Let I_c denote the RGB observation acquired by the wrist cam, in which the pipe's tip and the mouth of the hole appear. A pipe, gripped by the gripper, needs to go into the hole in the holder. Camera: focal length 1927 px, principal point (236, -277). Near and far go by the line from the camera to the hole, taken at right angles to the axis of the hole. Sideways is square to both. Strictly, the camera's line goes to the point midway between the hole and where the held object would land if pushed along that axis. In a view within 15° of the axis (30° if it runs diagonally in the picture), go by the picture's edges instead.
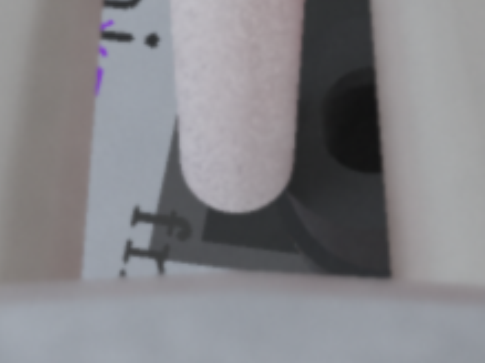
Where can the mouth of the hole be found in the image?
(373, 119)
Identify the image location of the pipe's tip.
(236, 157)
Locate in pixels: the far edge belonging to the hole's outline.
(349, 71)
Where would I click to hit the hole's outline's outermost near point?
(398, 167)
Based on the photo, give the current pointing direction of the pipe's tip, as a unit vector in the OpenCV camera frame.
[0.00, 0.55, 0.84]
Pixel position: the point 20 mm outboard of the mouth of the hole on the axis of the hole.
(346, 47)
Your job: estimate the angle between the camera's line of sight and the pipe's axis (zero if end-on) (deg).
21
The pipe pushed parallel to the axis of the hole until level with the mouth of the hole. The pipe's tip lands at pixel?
(243, 169)
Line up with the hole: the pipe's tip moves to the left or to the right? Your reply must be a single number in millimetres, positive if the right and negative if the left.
+15
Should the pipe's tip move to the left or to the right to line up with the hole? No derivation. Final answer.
right
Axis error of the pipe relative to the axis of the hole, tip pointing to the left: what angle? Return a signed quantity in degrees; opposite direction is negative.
+11
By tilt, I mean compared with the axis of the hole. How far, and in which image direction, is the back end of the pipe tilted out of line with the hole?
11° to the right
